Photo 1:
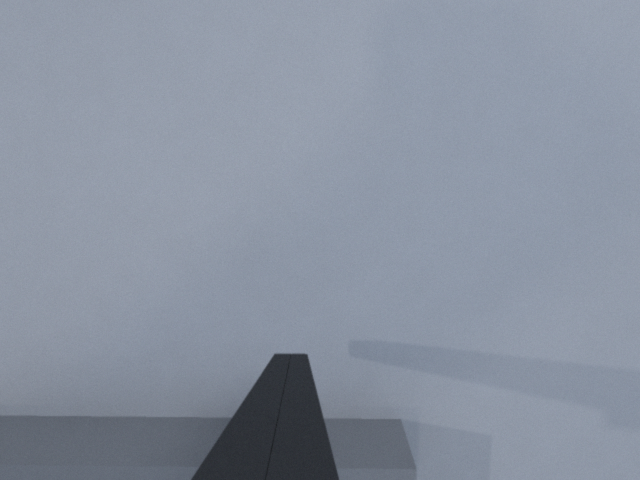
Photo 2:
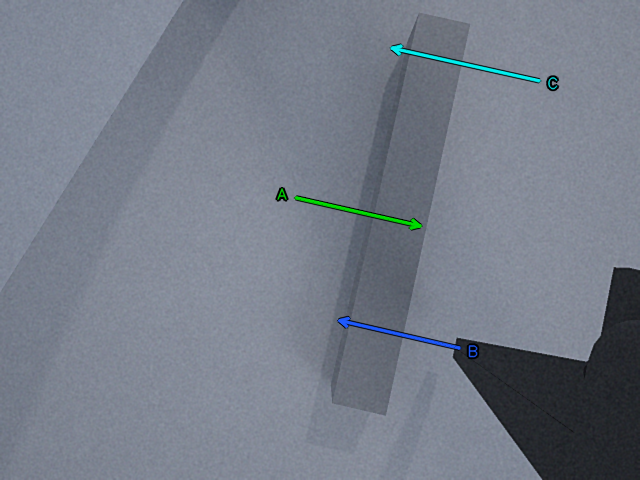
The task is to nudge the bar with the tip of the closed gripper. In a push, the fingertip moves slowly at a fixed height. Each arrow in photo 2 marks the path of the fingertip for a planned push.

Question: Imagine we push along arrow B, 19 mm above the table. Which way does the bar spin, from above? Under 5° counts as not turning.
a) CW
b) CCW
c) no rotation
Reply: a
